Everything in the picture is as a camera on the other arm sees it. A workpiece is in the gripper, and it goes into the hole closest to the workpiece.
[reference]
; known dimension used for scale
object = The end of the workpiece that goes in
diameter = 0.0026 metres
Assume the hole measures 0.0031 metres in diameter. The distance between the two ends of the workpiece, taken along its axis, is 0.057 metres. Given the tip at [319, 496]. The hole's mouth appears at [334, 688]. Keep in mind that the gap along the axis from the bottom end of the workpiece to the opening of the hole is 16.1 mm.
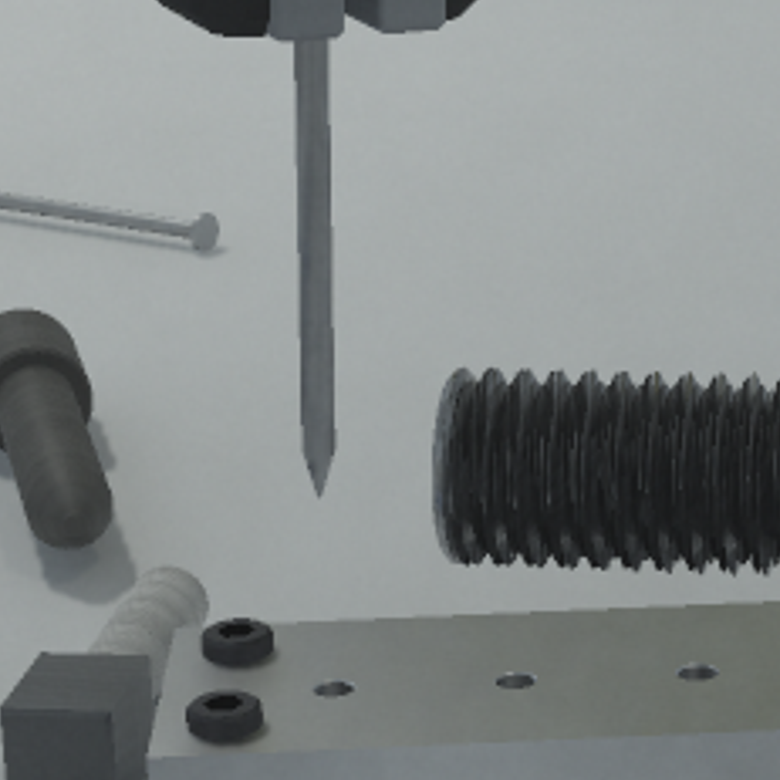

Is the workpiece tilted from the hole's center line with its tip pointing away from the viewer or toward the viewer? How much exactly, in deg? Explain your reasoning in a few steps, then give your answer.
If it were straight, the workpiece would be seen about 70° from end-on
It's seen about 71° from end-on
Its upper end leans 71 - 70 = 1° away from the viewer, so its tip points toward the viewer
Answer: Toward, 1°
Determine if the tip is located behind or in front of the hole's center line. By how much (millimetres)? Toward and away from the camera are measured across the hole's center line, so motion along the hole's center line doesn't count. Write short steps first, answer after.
Tip at [319, 496], hole at [334, 688]
Gap along the axis ≈ 16.1 mm
Pushed straight in, it lands at [331, 690]
Its miss has a component of 2.1 px toward the viewer
Scale that way ≈ 5.08 px/mm
Offset = 2.1 / 5.08 = 0.4 mm
Answer: In front, 0.4 mm
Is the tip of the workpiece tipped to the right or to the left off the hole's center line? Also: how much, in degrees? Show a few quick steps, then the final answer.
Tip at [319, 496]
30 mm back along its center line: [312, 114]
If it were straight, that would be at [295, 116]
The difference has a component of 16.8 px to the right
At about 13.52 px/mm, that's 16.8 / 13.52 = 1.2 mm
Its upper end leans asin(1.2 / 30) = 2° that way, so its tip points to the left
Answer: Left, 2°
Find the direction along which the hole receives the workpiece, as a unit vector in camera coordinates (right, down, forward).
[0.04, 0.95, 0.30]
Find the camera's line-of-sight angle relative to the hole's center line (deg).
67°
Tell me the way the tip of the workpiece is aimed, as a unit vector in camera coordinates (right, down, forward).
[0.00, 0.96, 0.28]
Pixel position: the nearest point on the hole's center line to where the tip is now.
[322, 494]
